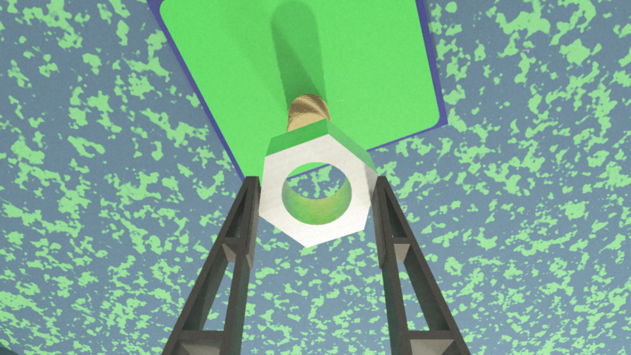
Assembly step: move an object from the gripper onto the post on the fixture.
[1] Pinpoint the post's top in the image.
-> [310, 136]
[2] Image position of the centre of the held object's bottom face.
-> [316, 171]
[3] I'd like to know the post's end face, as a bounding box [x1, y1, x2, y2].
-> [288, 114, 332, 156]
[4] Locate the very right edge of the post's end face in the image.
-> [332, 134]
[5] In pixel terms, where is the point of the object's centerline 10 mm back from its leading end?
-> [316, 184]
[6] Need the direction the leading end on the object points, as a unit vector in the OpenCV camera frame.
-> [-0.01, -0.42, 0.91]
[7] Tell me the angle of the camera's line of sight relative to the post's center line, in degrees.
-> 21°
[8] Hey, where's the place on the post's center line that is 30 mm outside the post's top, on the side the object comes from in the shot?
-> [312, 167]
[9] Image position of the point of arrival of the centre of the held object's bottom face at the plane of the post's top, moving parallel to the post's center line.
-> [312, 135]
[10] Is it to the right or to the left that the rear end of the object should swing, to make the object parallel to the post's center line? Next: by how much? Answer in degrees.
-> Right, 1°
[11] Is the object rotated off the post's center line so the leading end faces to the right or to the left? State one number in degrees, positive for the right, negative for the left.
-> 1
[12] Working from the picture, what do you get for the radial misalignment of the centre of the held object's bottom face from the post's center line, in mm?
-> 1.1 mm
